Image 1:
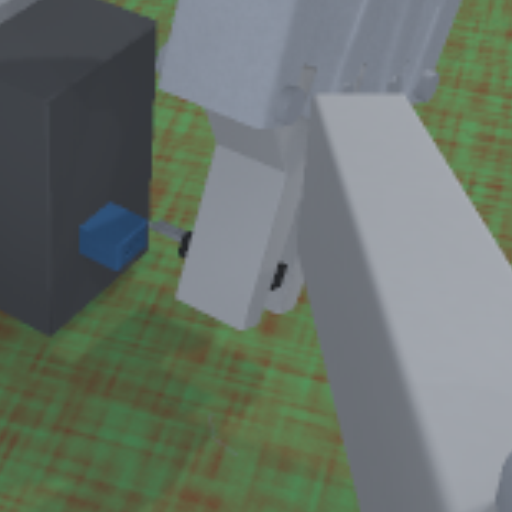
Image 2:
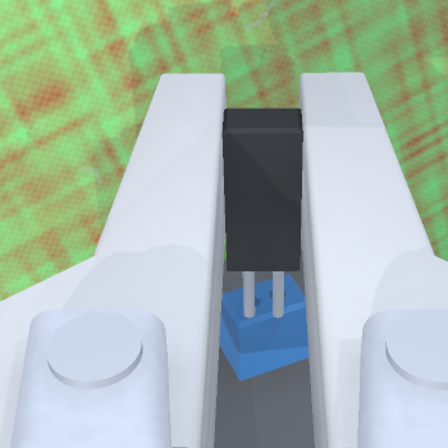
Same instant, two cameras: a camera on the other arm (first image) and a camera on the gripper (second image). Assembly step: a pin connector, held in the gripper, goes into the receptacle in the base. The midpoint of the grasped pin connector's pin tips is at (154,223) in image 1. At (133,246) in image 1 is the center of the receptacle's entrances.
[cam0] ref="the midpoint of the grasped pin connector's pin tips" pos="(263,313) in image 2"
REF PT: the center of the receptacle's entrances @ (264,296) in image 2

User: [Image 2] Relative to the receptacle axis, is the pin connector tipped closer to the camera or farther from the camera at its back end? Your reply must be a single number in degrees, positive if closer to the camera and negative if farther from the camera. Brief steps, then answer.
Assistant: Tip at (263,313)
20 mm back along its center line: (262,120)
If it were straight, that would be at (262,120)
The difference has a component of 0.0 px closer to the camera
At about 6.71 px/mm, that's 0.0 / 6.71 = 0.0 mm
Its back end leans asin(0.0 / 20) = 0° that way
Answer: 0
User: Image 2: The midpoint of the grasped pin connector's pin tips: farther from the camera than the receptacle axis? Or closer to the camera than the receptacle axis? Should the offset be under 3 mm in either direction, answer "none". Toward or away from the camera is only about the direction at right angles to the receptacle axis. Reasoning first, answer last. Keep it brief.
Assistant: Image 2: tip at (263,313), receptacle at (264,296)
Image 1: tip at (154,223), receptacle at (133,246)
Let g be the gap along the axis, d the offset away from image 2's camera, and s the offset to the right in image 2
s ≈ -0.1 mm
In image 2 it looks -1.5 mm out along the axis: 0.74 g + 0.67 d = -1.5
In image 1 it looks -4.3 mm across the axis (down is positive): 0.93 d + 0.36 s = -4.3
Solving: g = 2.1 mm, d = -4.6 mm
Answer: Closer
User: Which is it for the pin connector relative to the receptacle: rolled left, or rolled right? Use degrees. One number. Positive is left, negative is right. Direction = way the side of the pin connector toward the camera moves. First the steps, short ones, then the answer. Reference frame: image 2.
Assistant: Across its tip, its midline runs from (244,313) to (283,313)
Matched to the receptacle, that would run from (245,319) to (281,308)
So it's rolled about 25° left
Answer: +25
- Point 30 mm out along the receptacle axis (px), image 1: (313,334)
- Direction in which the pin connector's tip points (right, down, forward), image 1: [-0.78, -0.38, 0.50]
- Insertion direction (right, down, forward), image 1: [-0.78, -0.38, 0.50]
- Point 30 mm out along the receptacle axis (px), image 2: (263,0)
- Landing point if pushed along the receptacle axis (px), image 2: (263,331)
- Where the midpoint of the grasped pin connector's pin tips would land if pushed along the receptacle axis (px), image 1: (142,217)
